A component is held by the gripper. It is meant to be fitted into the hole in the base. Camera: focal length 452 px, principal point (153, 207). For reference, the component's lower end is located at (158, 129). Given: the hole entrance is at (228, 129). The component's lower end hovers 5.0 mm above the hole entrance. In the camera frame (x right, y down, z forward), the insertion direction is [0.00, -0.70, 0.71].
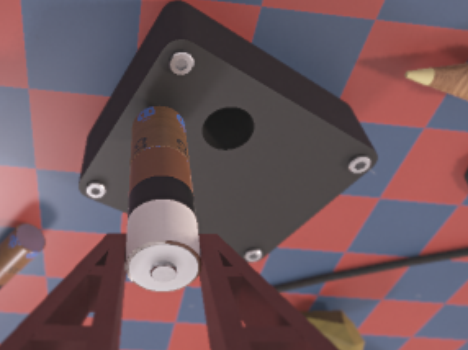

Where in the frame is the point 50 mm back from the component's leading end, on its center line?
(163, 269)
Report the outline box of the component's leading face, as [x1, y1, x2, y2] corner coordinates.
[132, 105, 184, 151]
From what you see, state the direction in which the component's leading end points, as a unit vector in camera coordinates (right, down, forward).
[-0.01, -0.65, 0.76]
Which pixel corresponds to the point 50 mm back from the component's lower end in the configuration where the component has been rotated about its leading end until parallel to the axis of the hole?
(159, 280)
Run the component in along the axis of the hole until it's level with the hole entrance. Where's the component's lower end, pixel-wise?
(158, 118)
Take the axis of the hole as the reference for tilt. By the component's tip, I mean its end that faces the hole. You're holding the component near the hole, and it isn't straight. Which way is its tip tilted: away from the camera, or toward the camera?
away
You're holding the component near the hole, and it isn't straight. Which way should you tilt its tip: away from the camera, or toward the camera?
toward
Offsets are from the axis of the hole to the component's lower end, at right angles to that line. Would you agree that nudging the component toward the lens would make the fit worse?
Yes
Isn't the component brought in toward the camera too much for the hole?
Yes
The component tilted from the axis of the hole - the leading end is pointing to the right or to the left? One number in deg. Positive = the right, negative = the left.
-1
